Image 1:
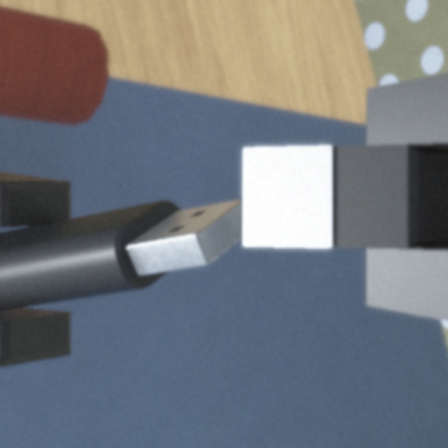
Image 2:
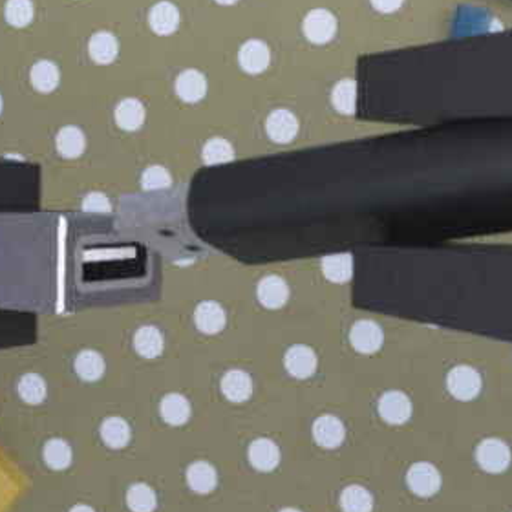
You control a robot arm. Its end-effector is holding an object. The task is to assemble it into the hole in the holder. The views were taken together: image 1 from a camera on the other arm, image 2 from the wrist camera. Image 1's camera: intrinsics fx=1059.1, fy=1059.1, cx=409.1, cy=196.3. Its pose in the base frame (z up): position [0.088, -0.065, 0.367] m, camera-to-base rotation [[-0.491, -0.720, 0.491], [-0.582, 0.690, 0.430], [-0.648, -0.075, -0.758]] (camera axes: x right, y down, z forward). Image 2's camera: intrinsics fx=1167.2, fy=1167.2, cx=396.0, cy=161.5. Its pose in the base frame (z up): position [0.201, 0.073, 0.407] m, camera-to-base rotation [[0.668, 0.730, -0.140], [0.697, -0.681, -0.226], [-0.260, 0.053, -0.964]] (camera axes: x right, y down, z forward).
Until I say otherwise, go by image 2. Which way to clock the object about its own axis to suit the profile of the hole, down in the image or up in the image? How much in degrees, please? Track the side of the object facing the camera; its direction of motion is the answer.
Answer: 22.4° down

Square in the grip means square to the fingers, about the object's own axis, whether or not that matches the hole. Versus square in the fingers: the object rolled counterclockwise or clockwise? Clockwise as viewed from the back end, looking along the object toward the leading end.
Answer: Clockwise

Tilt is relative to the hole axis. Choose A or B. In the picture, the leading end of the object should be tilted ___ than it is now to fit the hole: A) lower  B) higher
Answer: B

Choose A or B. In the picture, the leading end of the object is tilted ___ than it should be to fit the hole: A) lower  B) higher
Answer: A

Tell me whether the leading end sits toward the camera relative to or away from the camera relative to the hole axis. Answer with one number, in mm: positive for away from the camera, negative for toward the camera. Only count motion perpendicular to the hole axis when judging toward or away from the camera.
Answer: -3.2
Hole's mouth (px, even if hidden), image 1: (285, 196)
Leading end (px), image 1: (226, 230)
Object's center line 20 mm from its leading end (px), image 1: (114, 250)
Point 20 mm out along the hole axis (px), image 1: (167, 196)
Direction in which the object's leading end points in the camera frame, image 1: [0.87, -0.15, -0.46]
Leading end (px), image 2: (146, 229)
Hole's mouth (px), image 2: (115, 261)
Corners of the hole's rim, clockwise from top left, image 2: (82, 244), (147, 240), (146, 277), (81, 283)
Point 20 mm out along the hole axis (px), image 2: (242, 269)
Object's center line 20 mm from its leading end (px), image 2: (280, 208)
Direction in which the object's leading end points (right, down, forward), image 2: [-0.88, 0.14, 0.46]
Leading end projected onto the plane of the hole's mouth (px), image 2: (100, 227)
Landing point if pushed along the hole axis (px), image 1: (273, 231)

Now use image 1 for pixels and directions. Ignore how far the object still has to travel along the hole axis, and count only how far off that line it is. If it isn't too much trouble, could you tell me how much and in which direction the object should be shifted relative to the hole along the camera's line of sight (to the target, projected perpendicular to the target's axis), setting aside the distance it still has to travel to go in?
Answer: 2.8 mm away from the camera

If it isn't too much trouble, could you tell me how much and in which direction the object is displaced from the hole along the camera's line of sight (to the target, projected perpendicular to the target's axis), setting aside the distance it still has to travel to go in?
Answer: 2.8 mm toward the camera
